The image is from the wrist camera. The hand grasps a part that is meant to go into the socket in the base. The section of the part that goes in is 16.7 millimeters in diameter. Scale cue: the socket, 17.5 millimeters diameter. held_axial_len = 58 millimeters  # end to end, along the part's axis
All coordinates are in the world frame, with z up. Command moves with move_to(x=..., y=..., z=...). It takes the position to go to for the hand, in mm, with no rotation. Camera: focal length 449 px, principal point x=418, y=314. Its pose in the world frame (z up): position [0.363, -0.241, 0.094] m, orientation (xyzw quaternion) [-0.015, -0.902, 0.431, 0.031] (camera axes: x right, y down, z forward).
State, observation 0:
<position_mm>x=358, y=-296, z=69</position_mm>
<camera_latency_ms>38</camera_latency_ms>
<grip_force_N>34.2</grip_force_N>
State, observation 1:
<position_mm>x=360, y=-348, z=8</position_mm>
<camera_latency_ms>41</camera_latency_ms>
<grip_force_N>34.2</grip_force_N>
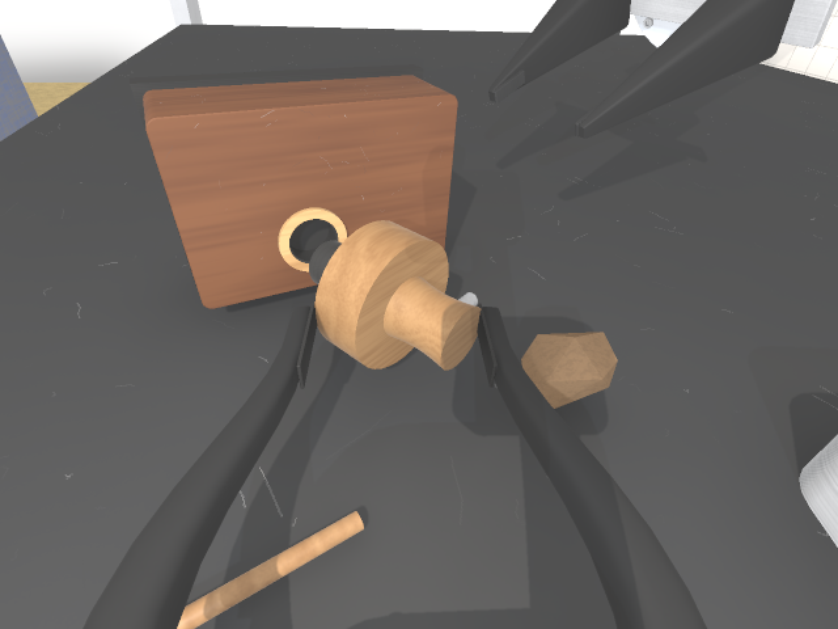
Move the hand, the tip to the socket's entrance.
move_to(x=366, y=-362, z=8)
